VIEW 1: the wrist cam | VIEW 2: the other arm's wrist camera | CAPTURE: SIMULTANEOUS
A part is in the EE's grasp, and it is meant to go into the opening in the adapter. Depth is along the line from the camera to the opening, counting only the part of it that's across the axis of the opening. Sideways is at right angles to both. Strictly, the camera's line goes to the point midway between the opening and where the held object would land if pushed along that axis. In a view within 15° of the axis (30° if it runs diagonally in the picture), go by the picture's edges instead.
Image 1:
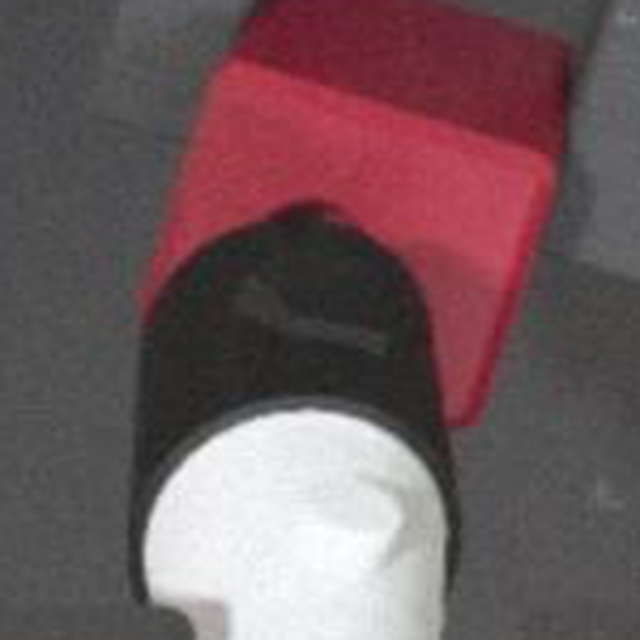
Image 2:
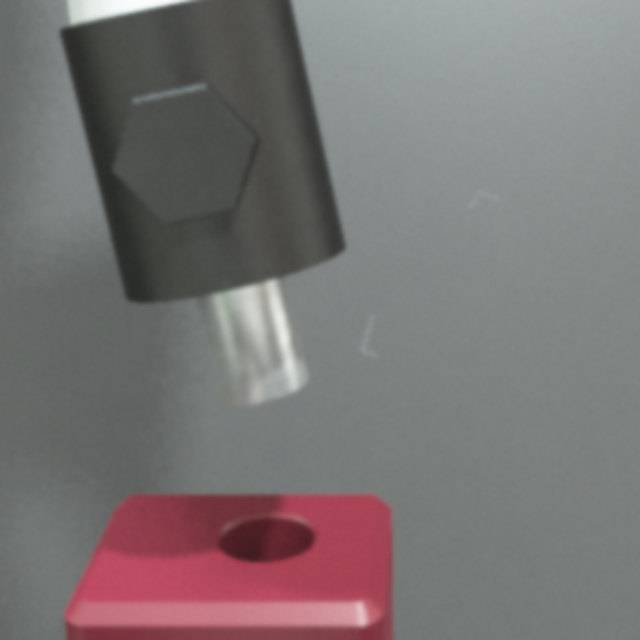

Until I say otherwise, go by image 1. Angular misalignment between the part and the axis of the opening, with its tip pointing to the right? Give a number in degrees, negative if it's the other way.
-13
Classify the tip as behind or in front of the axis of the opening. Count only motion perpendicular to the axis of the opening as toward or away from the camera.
In front
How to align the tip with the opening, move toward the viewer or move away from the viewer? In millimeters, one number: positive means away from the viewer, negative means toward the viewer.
4
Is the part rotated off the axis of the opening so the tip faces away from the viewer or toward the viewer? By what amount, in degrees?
5° toward
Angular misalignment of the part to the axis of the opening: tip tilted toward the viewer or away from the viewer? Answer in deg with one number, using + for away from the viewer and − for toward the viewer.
-5
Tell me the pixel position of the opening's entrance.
[310, 259]
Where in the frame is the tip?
[283, 272]
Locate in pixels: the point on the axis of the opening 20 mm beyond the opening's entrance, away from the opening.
[269, 352]
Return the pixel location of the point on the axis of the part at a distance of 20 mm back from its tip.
[291, 428]
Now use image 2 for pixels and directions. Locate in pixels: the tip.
[265, 391]
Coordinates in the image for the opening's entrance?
[267, 536]
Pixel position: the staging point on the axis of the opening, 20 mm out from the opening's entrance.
[259, 325]
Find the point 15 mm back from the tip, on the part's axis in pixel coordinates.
[224, 217]
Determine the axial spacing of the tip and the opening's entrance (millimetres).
16
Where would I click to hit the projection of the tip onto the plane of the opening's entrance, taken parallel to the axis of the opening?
[271, 559]
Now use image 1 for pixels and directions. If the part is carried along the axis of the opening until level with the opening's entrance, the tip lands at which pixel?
[314, 206]
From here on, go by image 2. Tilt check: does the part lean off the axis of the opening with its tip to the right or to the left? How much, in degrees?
11° right
